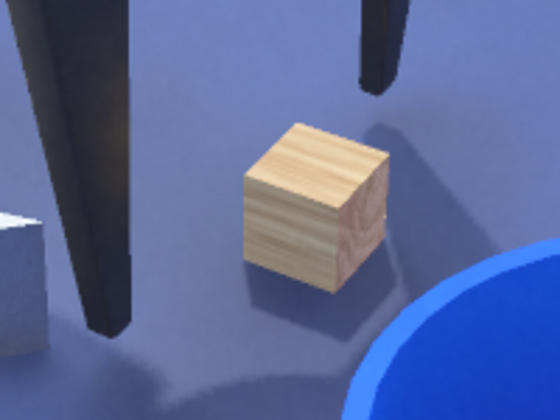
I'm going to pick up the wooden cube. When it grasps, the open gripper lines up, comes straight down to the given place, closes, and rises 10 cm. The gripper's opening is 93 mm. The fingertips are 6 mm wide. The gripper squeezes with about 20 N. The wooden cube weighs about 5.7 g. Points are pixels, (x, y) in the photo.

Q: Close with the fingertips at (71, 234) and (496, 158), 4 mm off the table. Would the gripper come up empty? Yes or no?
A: Yes
